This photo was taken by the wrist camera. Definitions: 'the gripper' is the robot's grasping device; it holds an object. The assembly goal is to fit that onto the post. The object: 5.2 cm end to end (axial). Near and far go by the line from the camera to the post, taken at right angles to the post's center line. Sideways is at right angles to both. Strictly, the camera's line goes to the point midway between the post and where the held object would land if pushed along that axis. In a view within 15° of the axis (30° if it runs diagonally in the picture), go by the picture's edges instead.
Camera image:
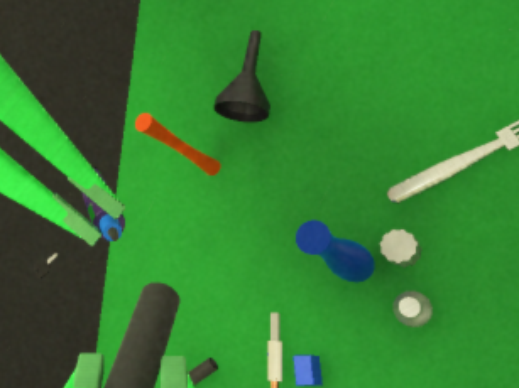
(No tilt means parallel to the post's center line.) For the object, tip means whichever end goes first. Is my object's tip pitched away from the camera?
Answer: No.
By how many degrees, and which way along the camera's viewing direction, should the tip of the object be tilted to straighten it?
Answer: 8° away from the camera
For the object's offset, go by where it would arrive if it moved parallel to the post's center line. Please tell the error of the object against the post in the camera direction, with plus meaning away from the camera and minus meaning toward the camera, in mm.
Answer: +4.4 mm
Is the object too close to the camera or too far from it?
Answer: Too far
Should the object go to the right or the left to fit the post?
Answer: It should go to the left.
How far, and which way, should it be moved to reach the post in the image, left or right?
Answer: 6.3 mm left
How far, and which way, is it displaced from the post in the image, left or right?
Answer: 6.3 mm right
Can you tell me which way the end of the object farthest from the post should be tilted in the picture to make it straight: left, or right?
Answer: Right
